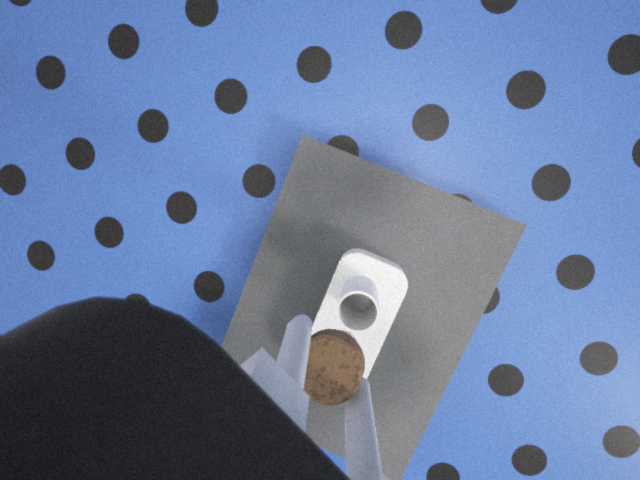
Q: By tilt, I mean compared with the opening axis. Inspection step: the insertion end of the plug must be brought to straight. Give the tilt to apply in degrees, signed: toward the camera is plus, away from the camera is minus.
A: 5.5°

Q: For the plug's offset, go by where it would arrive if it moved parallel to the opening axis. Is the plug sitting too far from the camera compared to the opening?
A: Yes

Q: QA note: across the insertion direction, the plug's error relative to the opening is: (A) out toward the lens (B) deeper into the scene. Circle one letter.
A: B

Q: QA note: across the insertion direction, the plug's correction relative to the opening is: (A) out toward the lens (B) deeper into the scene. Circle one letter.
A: A

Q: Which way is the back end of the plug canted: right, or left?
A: It's canted left.

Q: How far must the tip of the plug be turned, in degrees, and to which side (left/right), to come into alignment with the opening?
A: 7.0 degrees, left

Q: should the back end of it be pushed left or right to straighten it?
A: right

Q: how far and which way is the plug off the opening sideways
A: 4.9 mm left

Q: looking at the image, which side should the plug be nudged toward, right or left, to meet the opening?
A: right

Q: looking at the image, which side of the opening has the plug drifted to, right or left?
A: left
